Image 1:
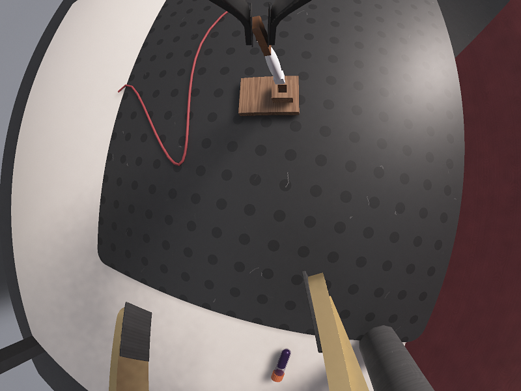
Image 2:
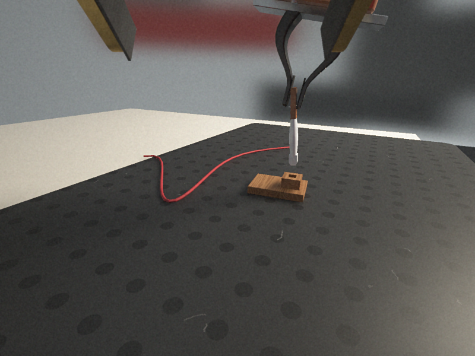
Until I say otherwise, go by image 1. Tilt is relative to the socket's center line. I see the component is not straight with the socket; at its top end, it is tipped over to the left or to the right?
It is tipped to the left.
